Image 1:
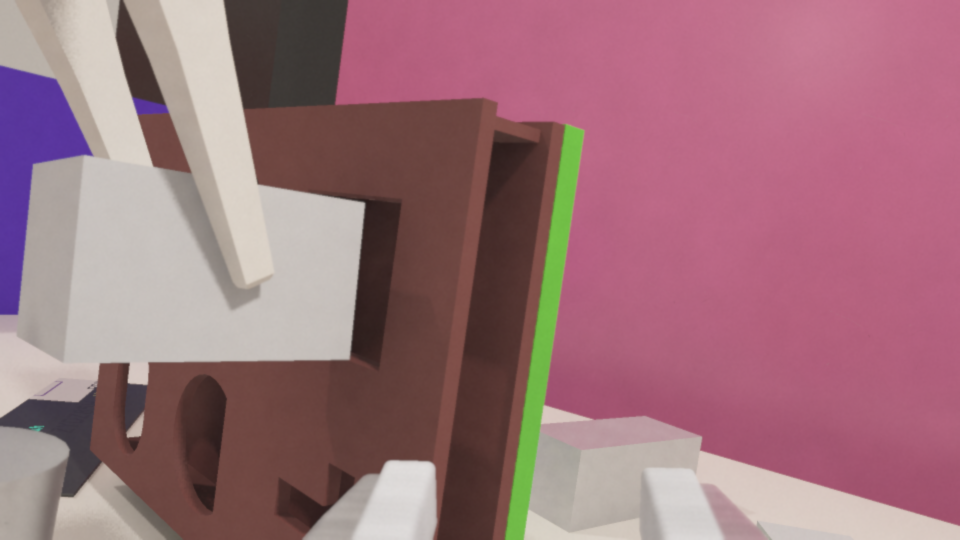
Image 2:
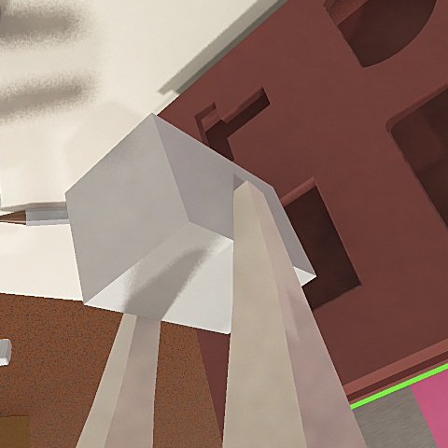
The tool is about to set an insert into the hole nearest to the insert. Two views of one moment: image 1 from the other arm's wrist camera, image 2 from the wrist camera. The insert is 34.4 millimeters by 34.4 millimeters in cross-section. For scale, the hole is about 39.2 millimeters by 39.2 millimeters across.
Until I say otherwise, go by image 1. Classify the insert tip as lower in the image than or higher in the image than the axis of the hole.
Lower
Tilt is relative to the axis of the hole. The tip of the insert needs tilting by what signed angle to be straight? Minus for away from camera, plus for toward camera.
-2°
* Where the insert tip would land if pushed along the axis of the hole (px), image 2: [270, 266]
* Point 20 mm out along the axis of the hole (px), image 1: [268, 269]
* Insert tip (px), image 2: [250, 258]
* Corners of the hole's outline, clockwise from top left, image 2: [225, 238], [312, 179], [359, 283], [256, 339]
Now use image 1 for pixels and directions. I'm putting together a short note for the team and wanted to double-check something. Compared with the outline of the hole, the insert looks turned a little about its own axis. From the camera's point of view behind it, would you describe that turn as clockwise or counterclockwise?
Counterclockwise
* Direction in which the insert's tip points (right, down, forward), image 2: [0.61, 0.32, 0.73]
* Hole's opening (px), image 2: [284, 258]
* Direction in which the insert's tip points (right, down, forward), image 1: [0.71, 0.07, 0.70]
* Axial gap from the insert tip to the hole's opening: 1.11 cm
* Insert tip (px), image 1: [315, 275]
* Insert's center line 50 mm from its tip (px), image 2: [136, 212]
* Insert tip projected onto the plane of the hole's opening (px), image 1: [354, 278]
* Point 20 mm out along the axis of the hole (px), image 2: [248, 243]
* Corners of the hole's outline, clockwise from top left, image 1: [309, 192], [399, 202], [377, 367], [290, 335]
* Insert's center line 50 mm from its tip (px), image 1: [81, 257]
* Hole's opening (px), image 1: [340, 274]
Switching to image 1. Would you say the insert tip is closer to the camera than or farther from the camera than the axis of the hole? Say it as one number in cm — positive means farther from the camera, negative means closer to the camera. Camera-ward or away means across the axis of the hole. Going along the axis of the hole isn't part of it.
-0.59
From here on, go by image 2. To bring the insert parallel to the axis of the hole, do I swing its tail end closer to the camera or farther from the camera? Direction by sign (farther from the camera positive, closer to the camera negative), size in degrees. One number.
+1
